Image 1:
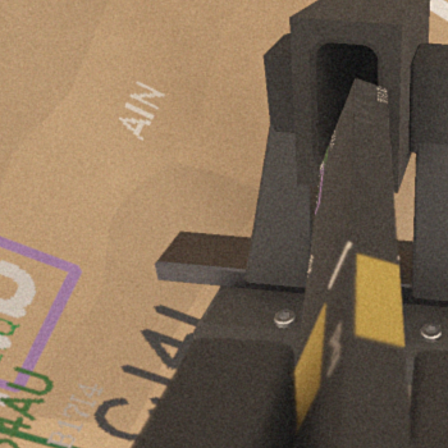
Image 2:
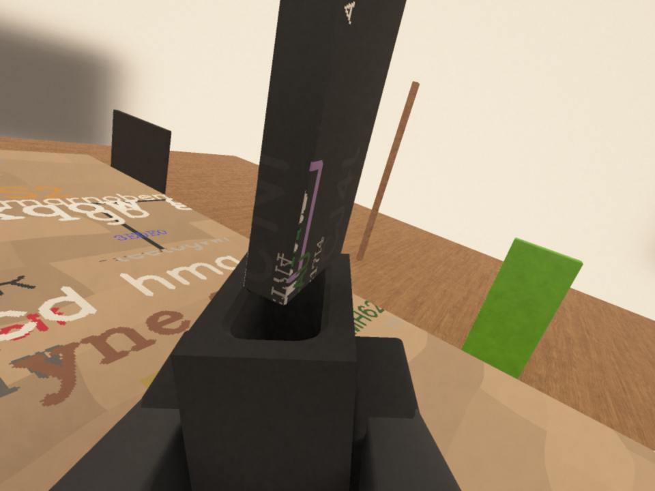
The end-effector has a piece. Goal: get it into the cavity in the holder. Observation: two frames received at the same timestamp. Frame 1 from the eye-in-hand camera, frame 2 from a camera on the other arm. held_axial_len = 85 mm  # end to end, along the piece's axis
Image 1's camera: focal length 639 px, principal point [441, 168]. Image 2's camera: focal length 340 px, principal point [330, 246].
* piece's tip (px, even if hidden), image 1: [353, 126]
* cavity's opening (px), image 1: [346, 109]
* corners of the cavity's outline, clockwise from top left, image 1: [313, 42], [377, 47], [376, 171], [317, 166]
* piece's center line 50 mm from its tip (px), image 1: [345, 326]
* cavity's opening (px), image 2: [286, 289]
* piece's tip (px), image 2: [298, 271]
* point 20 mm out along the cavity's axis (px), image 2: [283, 150]
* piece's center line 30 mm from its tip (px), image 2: [348, 24]
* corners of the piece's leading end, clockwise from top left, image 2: [246, 291], [310, 245], [337, 256], [282, 307]
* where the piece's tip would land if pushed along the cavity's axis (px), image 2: [298, 295]
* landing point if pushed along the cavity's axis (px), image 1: [357, 119]

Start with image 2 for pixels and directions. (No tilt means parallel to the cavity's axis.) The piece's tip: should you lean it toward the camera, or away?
toward

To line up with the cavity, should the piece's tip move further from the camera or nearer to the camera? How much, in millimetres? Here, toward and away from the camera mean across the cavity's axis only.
further, 2 mm

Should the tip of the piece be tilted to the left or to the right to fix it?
The tip should be tilted to the right.

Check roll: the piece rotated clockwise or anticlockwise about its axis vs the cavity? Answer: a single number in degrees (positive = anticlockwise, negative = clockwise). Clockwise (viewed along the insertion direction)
-21.0

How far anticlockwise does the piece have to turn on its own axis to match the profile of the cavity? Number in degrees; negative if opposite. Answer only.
21.0

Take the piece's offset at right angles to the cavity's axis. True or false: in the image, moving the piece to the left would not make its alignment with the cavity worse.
True

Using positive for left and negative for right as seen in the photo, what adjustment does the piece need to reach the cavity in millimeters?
+2 mm

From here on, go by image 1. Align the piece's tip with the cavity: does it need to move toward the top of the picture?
yes

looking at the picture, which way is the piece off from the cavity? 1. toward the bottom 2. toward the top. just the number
1
